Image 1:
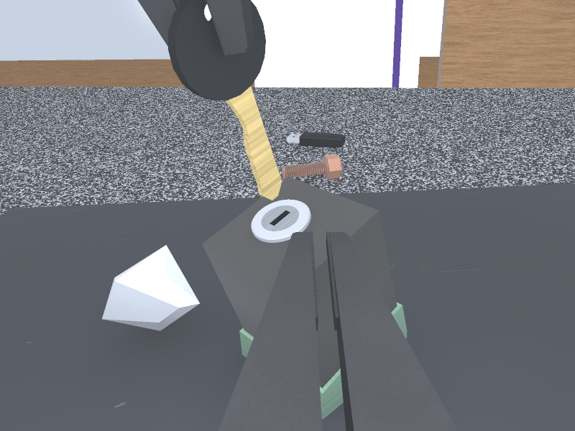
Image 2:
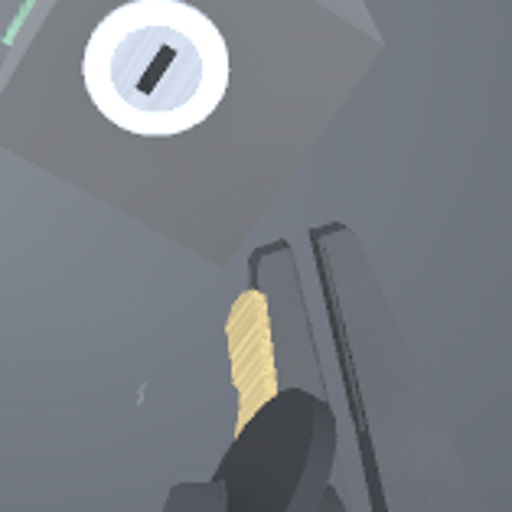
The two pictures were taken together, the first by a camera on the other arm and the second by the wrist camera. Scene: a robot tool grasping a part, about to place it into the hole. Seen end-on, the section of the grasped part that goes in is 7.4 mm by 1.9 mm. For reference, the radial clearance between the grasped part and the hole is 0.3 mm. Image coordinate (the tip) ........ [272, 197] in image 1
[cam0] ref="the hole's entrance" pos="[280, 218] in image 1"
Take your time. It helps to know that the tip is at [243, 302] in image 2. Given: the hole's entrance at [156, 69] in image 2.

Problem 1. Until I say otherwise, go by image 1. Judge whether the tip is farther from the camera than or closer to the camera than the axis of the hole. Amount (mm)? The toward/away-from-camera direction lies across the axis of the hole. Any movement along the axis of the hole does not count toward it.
26.3 mm closer

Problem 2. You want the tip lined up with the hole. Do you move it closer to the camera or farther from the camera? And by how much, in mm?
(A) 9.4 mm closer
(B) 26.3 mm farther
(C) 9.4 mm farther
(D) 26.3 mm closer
B

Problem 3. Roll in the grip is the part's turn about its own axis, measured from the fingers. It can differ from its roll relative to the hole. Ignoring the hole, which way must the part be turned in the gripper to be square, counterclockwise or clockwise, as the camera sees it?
It must be turned counterclockwise in the gripper.

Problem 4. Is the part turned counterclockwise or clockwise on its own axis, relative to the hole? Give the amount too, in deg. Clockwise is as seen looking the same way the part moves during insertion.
0 deg

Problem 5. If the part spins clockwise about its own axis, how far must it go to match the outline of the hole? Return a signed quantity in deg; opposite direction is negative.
0

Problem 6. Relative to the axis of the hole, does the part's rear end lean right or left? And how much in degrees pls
0 deg

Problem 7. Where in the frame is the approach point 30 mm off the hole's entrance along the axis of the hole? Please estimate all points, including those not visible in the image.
[254, 144]

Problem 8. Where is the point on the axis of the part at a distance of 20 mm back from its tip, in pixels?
[250, 133]

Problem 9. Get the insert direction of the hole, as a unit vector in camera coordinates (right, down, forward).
[0.25, 0.77, 0.59]

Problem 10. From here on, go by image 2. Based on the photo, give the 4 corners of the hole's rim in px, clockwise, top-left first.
[163, 42], [178, 51], [149, 96], [134, 87]

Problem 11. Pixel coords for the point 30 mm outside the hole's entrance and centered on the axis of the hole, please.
[153, 146]

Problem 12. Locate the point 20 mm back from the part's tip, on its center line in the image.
[250, 381]

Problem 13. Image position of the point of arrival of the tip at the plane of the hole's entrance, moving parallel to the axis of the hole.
[235, 217]

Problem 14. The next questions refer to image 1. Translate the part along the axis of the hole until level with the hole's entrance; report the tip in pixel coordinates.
[297, 267]

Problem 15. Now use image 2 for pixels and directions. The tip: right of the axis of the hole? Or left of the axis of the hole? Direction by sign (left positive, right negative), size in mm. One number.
-10.7

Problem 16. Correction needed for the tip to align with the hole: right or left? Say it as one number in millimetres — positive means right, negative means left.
-10.7

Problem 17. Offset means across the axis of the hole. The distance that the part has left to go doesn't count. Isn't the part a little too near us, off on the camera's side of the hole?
No

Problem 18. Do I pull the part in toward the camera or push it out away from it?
Pull it in toward the camera, 24.0 mm.
